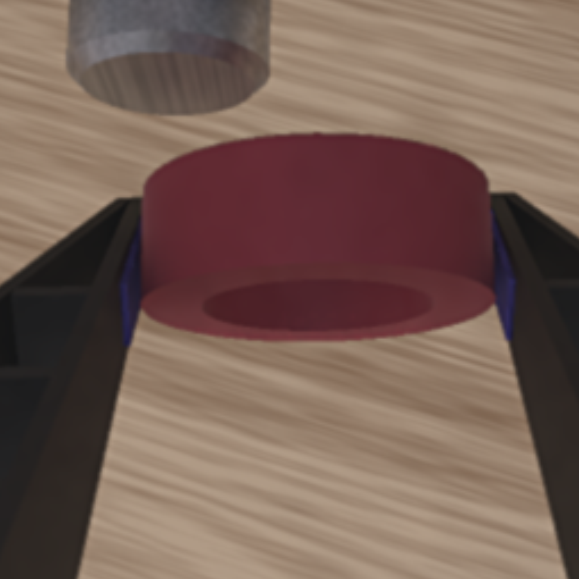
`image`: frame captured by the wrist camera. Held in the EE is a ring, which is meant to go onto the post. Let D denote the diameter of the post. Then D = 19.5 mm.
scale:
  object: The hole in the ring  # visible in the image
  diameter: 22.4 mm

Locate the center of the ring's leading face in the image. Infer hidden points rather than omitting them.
x=316, y=190

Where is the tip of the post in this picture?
x=168, y=85

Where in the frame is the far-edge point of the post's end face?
x=172, y=115

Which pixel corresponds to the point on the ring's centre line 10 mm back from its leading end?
x=318, y=289

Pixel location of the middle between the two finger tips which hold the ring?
x=317, y=221

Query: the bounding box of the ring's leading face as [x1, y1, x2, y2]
[143, 131, 488, 237]

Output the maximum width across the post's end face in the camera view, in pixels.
174 px

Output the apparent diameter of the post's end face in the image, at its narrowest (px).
64 px

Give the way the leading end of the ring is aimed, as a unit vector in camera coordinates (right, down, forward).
[-0.02, -0.96, 0.28]

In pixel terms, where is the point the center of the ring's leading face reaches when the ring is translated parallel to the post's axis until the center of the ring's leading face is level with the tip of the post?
x=316, y=108

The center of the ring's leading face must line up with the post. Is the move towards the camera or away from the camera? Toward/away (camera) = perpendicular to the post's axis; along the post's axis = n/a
towards

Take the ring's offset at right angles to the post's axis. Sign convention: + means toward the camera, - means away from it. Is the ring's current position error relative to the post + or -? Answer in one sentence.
The error is -.

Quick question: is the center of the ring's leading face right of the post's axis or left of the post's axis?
right

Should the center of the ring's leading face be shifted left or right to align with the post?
left

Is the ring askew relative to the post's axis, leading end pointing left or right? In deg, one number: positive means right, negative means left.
-1

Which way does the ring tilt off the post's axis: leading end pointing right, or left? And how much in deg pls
left, 1°
